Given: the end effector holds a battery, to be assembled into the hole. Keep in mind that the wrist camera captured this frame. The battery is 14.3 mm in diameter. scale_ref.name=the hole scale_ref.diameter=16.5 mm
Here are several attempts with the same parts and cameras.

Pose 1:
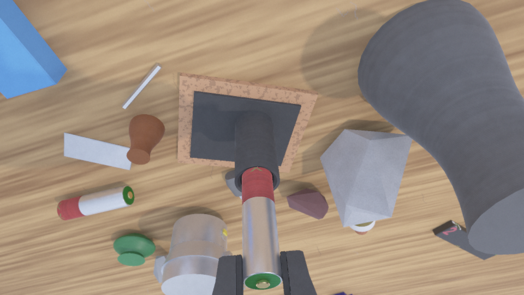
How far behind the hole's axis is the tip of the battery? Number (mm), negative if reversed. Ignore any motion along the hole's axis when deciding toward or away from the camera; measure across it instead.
-3.9
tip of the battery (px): (256, 176)
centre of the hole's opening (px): (257, 181)

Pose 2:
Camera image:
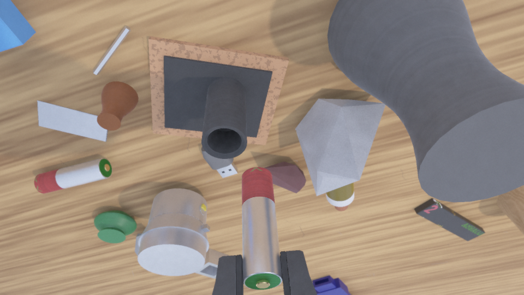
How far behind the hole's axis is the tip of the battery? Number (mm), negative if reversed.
8.6
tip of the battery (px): (256, 176)
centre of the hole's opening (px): (224, 143)

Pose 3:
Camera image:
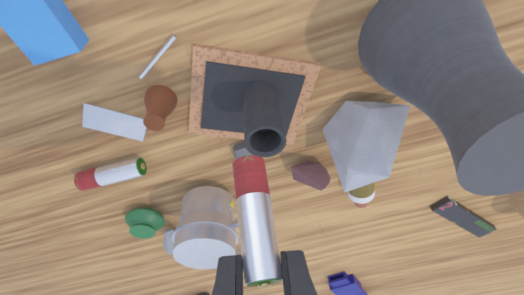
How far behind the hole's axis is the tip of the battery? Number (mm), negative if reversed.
-10.7
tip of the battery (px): (248, 162)
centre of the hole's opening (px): (265, 142)

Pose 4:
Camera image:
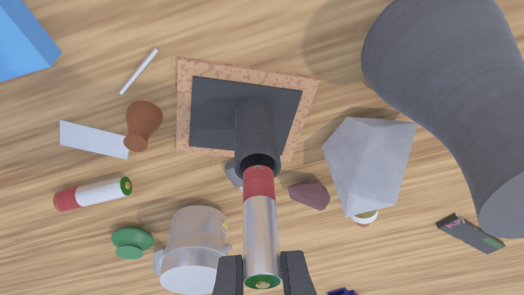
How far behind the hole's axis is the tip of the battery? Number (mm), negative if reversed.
2.6
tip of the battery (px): (258, 174)
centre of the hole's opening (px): (257, 167)

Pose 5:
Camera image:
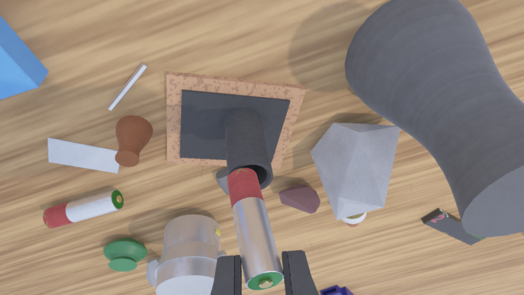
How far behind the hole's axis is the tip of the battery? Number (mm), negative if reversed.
-2.5
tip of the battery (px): (241, 177)
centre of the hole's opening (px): (250, 178)

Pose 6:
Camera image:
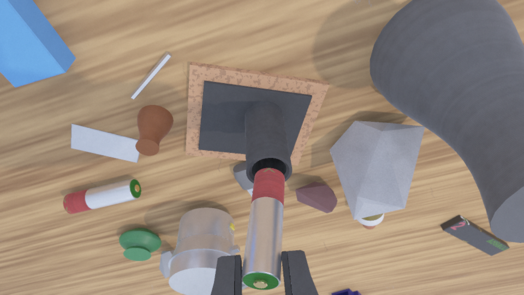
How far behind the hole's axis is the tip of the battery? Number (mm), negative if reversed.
2.0
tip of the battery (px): (269, 177)
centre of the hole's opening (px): (269, 172)

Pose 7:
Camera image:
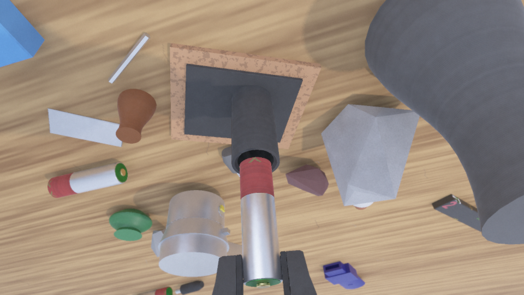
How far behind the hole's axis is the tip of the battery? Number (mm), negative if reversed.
0.0
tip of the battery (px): (255, 164)
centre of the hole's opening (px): (255, 163)

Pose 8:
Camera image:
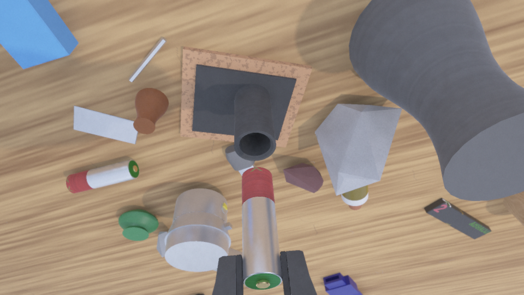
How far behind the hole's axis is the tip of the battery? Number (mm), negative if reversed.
0.0
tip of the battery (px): (256, 176)
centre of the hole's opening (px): (255, 146)
